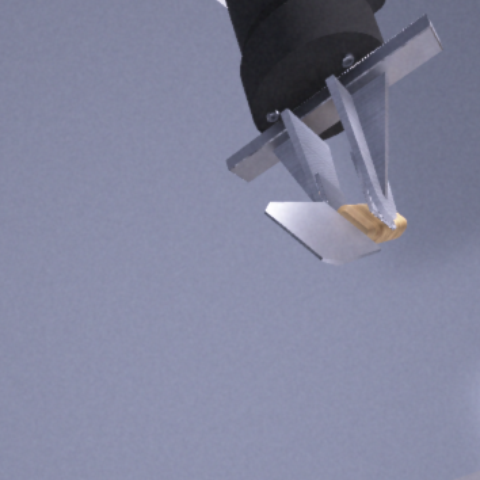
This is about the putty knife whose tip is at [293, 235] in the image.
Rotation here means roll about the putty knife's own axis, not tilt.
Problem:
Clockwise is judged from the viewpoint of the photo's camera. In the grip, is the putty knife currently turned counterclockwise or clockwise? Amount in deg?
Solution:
26 degrees counterclockwise

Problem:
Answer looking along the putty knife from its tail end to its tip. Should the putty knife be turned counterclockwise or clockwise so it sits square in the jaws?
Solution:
Counterclockwise

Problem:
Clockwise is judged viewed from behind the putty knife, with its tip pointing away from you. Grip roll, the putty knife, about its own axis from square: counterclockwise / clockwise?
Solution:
Clockwise

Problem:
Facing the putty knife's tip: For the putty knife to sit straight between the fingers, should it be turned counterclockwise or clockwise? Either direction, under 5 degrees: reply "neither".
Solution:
Clockwise
